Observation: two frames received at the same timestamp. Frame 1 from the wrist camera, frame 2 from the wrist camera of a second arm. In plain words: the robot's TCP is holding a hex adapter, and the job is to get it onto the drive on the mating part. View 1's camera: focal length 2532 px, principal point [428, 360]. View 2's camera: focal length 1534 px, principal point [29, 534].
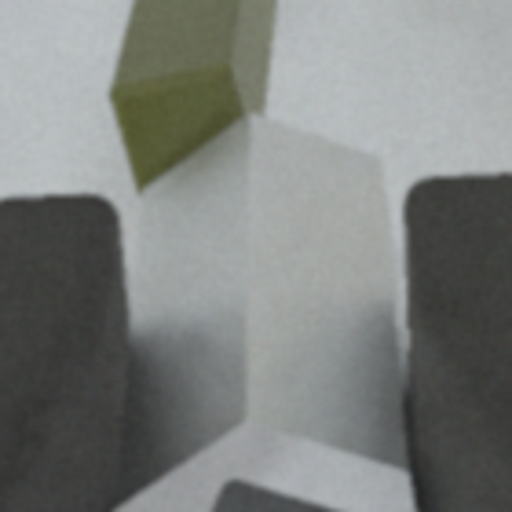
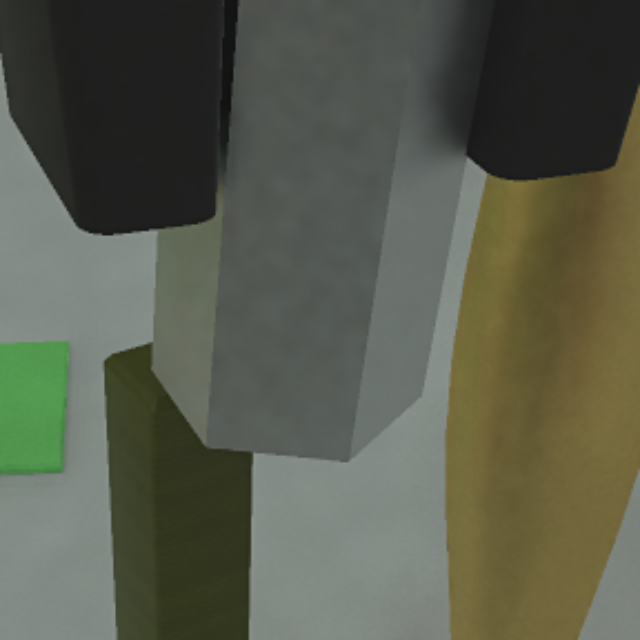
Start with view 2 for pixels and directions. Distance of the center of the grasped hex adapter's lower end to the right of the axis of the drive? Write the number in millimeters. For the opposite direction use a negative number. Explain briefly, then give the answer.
Leading end at [284, 385], drive at [177, 362]
Gap along the axis ≈ 1.0 mm
Pushed straight on, it lands at [284, 396]
Its miss has a component of 106.8 px to the right
Scale that way ≈ 12.6 px/mm
Offset = 106.8 / 12.6 = 8.5 mm
Answer: 8.5
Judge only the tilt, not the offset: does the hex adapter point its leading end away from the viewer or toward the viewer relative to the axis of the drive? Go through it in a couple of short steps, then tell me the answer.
If it were straight, the hex adapter would be seen about 58° from end-on
It's seen about 54° from end-on
Its tail end leans 58 - 54 = 4° toward the viewer, so its leading end points away from the viewer
Answer: Away
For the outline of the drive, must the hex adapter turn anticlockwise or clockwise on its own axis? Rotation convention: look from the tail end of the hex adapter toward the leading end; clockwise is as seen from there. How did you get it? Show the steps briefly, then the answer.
Across its leading end, its midline runs from [159, 373] to [412, 398]
Matched to the drive, that would run from [173, 418] to [390, 354]
So it's rolled about 35° clockwise
Answer: Anticlockwise
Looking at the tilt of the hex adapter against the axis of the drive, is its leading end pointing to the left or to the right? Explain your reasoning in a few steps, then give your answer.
Leading end at [284, 385]
20 mm back along its center line: [311, 151]
If it were straight, that would be at [293, 143]
The difference has a component of 17.4 px to the right
At about 14.56 px/mm, that's 17.4 / 14.56 = 1.2 mm
Its tail end leans asin(1.2 / 20) = 3° that way, so its leading end points to the left
Answer: Left
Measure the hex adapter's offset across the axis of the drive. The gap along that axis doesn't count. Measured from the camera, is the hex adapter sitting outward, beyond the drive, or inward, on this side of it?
Inward
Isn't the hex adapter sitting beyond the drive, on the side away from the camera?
No
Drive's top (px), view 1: [183, 136]
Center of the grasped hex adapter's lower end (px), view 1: [272, 233]
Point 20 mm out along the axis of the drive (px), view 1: [163, 247]
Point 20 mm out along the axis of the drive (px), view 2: [174, 129]
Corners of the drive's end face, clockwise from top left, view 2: [112, 353], [197, 328], [245, 371], [156, 398]
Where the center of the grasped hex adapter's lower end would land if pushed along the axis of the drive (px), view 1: [273, 228]
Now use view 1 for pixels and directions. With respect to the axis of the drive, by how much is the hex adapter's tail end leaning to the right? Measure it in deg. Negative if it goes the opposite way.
3
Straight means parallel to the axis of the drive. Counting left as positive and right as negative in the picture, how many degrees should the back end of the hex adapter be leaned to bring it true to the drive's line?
3°
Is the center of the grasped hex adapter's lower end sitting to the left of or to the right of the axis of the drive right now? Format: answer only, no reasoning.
Right
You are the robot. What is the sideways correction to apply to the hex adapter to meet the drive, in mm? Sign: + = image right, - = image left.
-7.6 mm
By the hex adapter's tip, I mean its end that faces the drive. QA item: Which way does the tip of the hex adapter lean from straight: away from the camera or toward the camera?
The tip leans 4° toward the camera.
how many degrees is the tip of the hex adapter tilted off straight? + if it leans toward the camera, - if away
+4°
